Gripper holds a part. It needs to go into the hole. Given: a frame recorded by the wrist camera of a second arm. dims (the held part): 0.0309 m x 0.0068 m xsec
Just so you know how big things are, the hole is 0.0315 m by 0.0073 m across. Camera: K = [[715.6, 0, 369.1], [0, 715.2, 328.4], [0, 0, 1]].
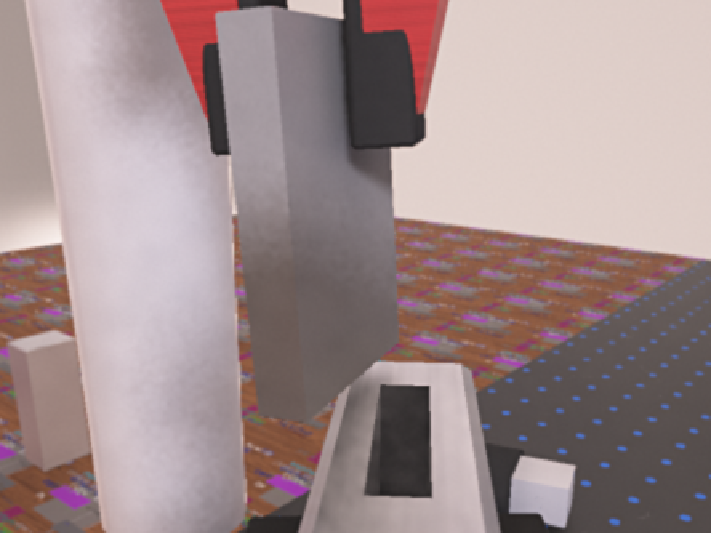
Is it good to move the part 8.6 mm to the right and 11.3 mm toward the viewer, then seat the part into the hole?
Not yet. Tilt the part's tail end 3 degrees to the right, pivoting on its leading end. Twist it 19 degrees anticlockwise, as seen from its tail end. Then make that move, and push it straight in.
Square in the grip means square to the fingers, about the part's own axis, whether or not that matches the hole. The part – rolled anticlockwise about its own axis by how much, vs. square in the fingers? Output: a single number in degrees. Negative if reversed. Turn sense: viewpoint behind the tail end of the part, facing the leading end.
-14
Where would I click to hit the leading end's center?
(337, 375)
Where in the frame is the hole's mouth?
(402, 431)
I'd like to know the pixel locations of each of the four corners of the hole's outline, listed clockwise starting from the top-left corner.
(380, 384), (429, 385), (432, 498), (363, 495)
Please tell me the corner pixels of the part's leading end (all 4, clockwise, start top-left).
(258, 417), (360, 339), (399, 342), (307, 424)
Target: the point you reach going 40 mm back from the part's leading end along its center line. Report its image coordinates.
(316, 73)
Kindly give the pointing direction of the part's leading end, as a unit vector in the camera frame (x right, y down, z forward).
[0.05, 0.95, 0.30]
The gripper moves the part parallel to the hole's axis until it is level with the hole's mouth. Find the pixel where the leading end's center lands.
(337, 396)
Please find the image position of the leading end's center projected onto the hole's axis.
(402, 408)
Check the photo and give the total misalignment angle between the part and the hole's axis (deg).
3 degrees
